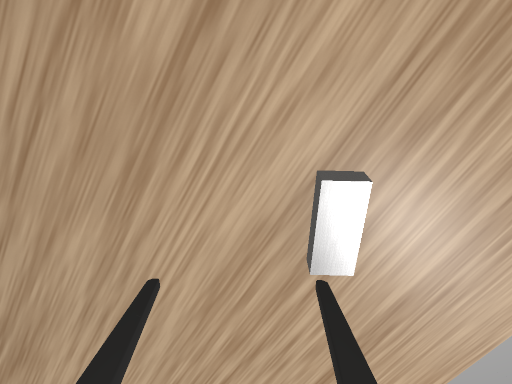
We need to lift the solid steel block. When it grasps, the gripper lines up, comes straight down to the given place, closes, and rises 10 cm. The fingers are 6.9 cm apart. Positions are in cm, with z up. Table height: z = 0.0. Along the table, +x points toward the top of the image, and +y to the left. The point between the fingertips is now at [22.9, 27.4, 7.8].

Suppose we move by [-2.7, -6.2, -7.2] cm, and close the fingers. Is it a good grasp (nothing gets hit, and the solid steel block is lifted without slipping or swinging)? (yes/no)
yes

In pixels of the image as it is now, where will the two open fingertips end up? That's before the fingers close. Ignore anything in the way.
[284, 241] and [384, 242]

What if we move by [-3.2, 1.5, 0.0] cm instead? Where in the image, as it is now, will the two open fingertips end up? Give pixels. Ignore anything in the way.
[137, 334] and [278, 336]

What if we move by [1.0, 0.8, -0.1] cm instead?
[139, 262] and [298, 264]

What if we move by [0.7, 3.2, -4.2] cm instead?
[122, 220] and [246, 221]

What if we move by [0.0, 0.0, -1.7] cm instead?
[169, 259] and [309, 260]
